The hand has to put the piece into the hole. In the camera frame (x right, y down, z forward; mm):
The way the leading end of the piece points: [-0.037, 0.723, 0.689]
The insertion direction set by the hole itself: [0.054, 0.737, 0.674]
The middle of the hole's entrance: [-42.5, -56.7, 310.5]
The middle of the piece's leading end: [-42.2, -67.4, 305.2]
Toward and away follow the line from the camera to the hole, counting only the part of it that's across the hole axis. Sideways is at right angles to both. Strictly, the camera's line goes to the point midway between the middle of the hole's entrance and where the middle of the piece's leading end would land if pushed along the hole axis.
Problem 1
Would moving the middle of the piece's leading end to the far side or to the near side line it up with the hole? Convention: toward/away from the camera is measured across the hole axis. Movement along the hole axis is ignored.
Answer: near side
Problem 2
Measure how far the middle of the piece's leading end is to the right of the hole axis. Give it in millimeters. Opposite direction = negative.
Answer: 1.5
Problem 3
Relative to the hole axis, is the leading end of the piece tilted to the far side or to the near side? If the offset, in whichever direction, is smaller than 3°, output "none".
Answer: none
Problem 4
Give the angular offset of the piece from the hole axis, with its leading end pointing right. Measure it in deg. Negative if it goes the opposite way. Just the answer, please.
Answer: -5
